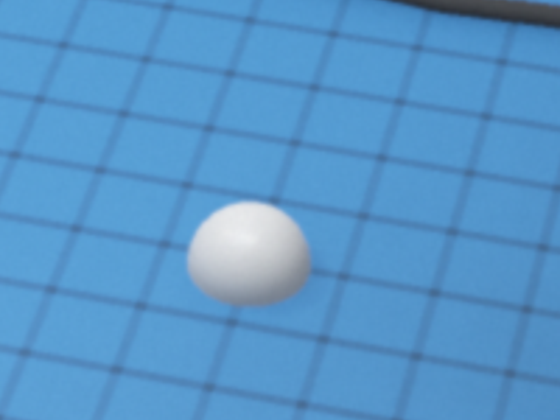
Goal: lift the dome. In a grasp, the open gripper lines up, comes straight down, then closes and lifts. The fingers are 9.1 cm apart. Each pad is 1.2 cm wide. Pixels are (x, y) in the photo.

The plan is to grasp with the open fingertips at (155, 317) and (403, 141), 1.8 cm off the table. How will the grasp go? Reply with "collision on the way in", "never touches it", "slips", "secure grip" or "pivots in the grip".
never touches it
